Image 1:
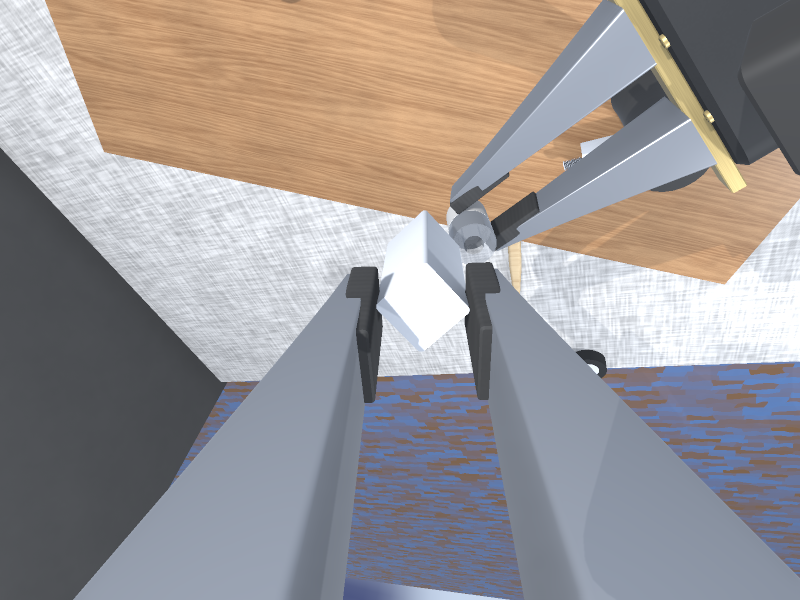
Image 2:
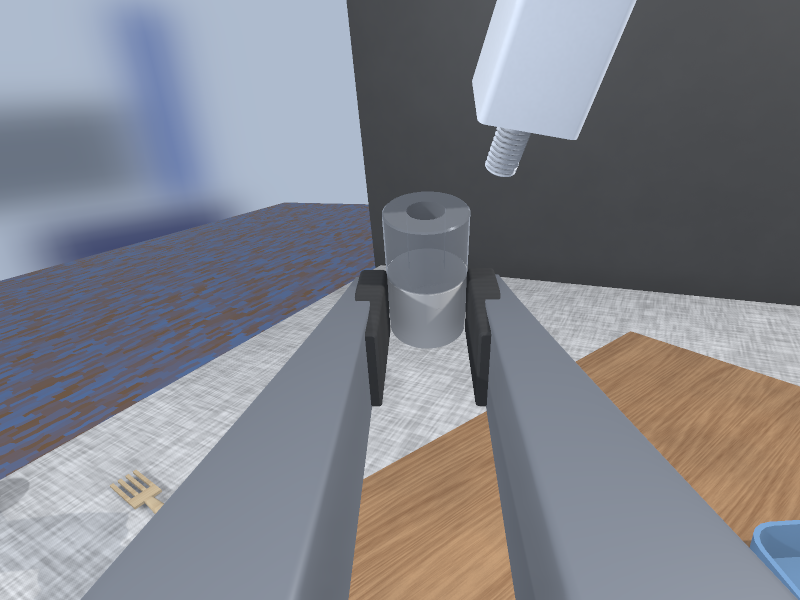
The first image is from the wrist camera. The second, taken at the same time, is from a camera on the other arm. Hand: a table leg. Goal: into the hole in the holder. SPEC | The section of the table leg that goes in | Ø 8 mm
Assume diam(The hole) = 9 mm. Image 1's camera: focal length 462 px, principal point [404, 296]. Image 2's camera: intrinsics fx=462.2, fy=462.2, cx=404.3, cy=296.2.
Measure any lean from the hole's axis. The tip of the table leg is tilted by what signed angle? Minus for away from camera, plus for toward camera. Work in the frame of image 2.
-8.4°

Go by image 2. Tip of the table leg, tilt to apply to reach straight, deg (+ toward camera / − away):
8.4°

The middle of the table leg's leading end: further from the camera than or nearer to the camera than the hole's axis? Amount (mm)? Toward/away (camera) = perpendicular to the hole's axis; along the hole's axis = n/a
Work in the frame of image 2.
further, 15.4 mm

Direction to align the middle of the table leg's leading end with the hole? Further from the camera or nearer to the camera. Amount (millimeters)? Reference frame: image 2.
nearer, 15.4 mm

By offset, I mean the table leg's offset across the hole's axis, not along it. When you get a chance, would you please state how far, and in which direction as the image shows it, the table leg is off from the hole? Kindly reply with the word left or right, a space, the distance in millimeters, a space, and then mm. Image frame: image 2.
right 17.0 mm

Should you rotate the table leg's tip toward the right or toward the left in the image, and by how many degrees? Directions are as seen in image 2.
Toward the right, 12.7°

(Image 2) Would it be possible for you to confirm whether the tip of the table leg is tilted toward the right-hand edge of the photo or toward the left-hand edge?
It is tilted toward the left-hand edge.
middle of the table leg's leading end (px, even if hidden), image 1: [423, 240]
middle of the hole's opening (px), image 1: [473, 245]
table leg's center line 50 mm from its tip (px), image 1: [423, 265]
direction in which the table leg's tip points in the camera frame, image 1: [0.04, -0.28, 0.96]
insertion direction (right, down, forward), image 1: [0.02, -0.52, 0.85]
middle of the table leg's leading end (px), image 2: [499, 168]
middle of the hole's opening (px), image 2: [425, 210]
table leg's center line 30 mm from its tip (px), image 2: [547, 37]
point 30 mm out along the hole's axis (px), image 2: [423, 67]
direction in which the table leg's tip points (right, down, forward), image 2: [-0.16, 0.66, 0.74]
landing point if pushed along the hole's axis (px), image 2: [498, 182]
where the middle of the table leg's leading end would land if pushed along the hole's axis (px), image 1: [423, 237]
